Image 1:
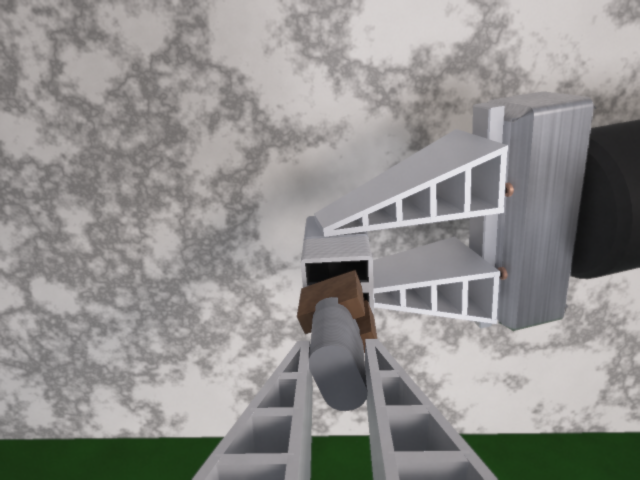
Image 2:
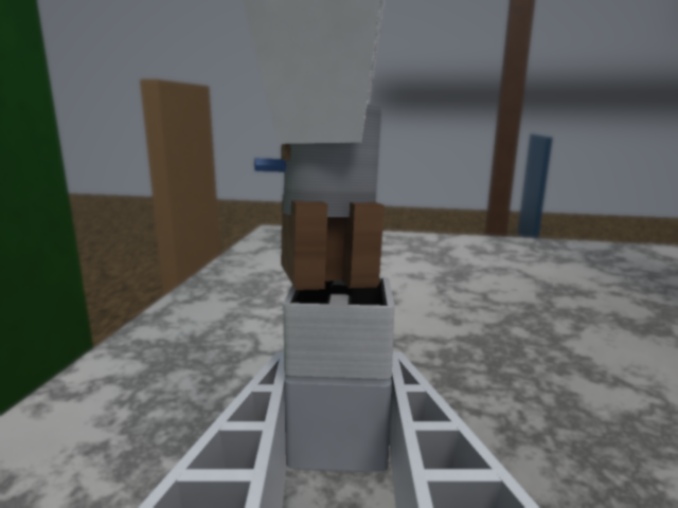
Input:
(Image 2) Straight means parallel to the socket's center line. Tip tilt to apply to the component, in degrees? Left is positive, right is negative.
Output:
-2°
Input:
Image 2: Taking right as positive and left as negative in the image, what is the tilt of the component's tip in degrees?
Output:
-2°
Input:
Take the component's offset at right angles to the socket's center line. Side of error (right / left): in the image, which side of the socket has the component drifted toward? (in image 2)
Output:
Left
